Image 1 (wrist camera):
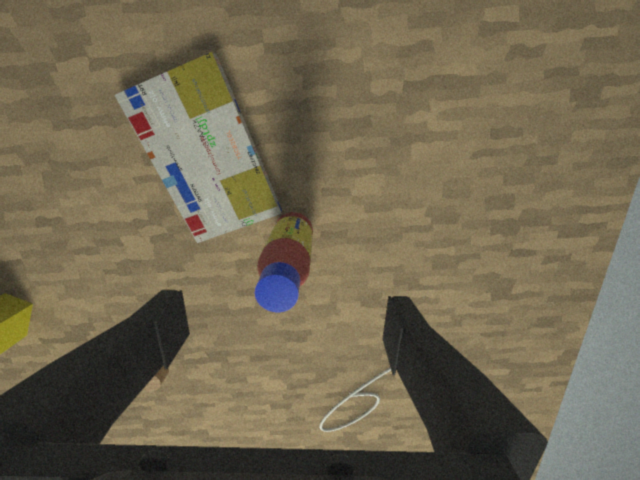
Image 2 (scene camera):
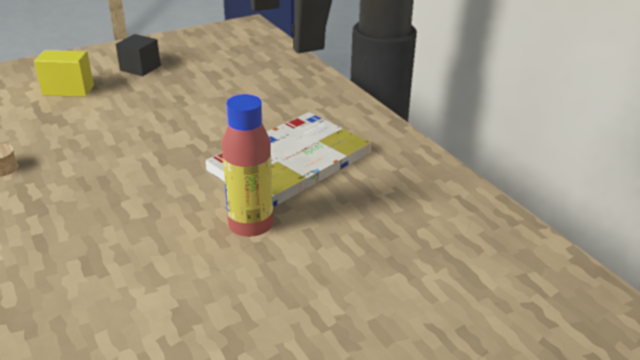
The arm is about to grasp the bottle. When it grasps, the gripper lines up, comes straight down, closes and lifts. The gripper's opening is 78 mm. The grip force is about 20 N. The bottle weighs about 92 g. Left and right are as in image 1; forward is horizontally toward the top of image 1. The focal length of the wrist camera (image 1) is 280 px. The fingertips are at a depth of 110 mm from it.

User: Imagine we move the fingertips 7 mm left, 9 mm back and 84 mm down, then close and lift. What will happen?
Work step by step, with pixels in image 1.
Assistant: Open fingertips: (233, 248) and (347, 251)
Their height above the table: 98 mm
Way in: clear.
The fingers overlap it by 22 mm from their tips.
They only catch its edge, so the first finger pushes it aside.
Answer: A finger catches its edge, and pushes it aside.

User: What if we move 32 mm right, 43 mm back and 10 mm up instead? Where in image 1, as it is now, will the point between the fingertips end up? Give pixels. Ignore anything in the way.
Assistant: (365, 414)

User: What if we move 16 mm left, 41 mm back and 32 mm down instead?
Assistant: (267, 341)

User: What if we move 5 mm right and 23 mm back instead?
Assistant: (299, 360)

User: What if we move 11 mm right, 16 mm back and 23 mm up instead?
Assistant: (311, 395)

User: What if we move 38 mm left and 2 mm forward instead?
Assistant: (189, 311)

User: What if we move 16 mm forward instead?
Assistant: (284, 280)

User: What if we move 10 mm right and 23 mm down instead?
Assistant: (312, 285)
